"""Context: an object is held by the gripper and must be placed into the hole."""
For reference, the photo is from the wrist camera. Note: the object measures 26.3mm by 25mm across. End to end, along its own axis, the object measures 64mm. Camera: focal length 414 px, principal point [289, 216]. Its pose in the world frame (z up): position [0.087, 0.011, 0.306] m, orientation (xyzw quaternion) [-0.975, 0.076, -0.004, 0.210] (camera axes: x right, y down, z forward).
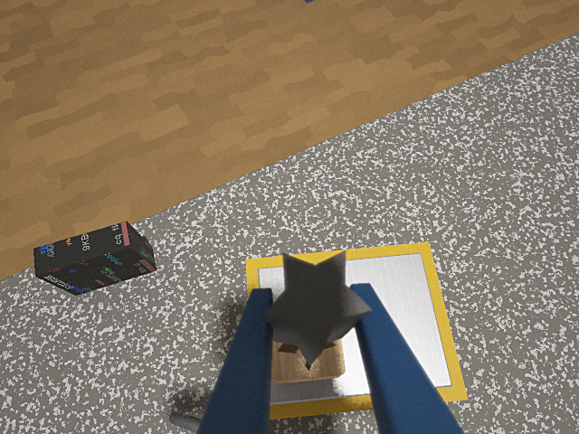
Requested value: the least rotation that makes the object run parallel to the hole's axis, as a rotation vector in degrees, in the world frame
[-2, -1, 0]

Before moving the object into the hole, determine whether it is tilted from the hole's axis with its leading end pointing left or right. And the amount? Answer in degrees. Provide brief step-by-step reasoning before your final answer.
Leading end at [307, 328]
50 mm back along its center line: [314, 304]
If it were straight, that would be at [310, 298]
The difference has a component of 4.0 px right
At about 3.62 px/mm, that's 4.0 / 3.62 = 1.1 mm
Its tail end leans asin(1.1 / 50) = 1° that way, so its leading end points left
=> 1° left

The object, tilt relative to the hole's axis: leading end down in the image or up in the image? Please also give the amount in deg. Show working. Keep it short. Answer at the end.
Leading end at [307, 328]
50 mm back along its center line: [314, 304]
If it were straight, that would be at [310, 298]
The difference has a component of 6.0 px down in the image
At about 3.6 px/mm, that's 6.0 / 3.6 = 1.7 mm
Its tail end leans asin(1.7 / 50) = 2° that way, so its leading end points up in the image
=> 2° up

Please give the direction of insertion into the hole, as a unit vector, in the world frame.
[0.00, 0.00, -1.00]

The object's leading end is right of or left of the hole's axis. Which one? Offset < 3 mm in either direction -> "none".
none

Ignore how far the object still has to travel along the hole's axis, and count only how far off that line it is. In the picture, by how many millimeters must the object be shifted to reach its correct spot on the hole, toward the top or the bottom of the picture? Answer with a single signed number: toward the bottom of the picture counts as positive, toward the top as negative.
-1.3 mm

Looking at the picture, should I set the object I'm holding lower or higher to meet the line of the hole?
higher

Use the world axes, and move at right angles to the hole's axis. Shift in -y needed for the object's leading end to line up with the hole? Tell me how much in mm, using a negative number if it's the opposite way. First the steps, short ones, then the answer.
Move right ≈ -0.3 mm, along [0.99, -0.15, 0.00]
Move down in the image ≈ -1.3 mm, along [-0.15, -0.99, 0.00]
y: -0.3 × -0.15 + -1.3 × -0.99 = 1.3 mm
=> -1.3

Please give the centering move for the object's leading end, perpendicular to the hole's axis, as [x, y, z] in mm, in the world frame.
[-0.1, 1.3, 0.0]
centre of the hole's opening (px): [305, 338]
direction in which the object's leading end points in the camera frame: [0.00, 0.38, 0.93]
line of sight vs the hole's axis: 8°
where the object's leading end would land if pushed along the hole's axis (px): [306, 341]
